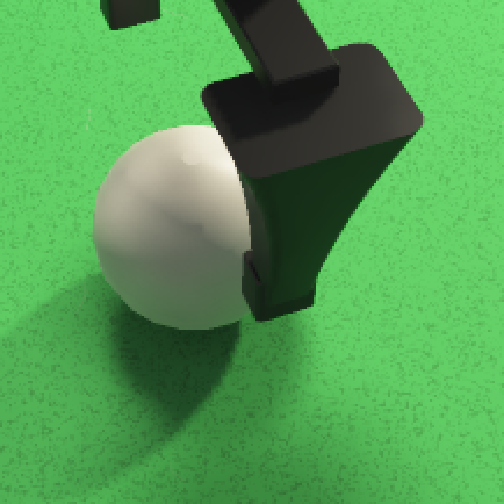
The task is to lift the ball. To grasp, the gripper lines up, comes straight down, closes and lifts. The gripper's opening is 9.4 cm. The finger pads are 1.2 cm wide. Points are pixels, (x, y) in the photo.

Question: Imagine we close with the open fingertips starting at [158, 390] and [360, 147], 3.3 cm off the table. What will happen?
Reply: It slips out as the fingers close.
